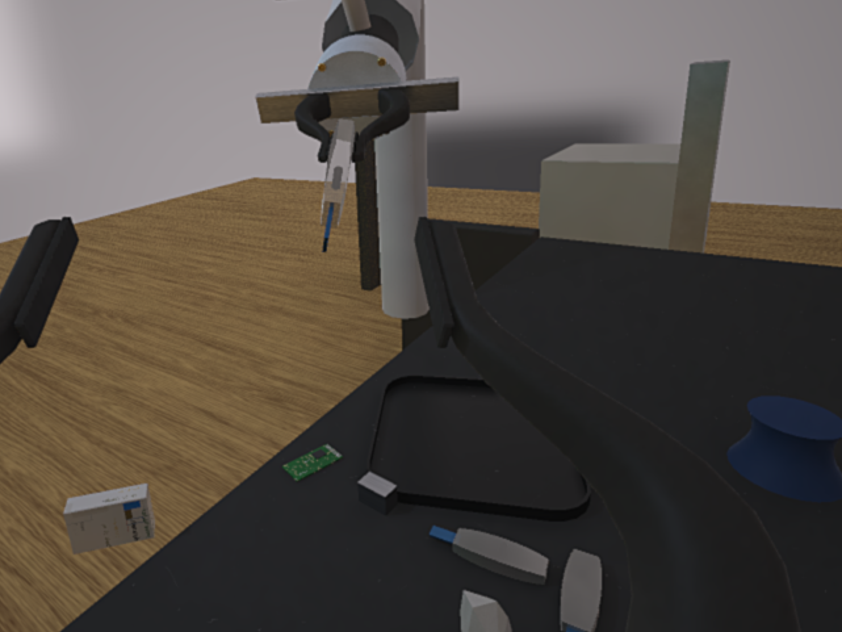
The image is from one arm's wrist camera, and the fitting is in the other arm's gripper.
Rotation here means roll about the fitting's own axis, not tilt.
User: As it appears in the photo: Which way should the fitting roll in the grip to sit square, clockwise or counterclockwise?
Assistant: counterclockwise
